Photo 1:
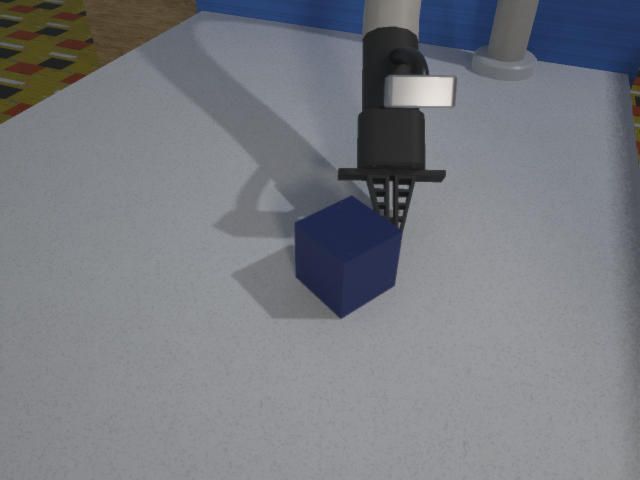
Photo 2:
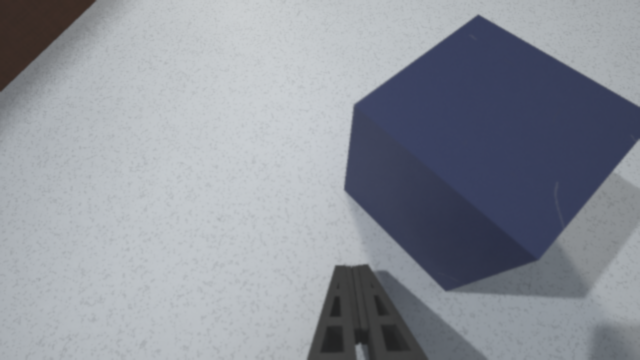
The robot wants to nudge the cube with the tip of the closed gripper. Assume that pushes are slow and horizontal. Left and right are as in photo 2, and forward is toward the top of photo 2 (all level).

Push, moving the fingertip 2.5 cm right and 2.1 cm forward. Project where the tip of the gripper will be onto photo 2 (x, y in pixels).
(409, 218)

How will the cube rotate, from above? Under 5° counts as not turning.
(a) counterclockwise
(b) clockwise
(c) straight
c
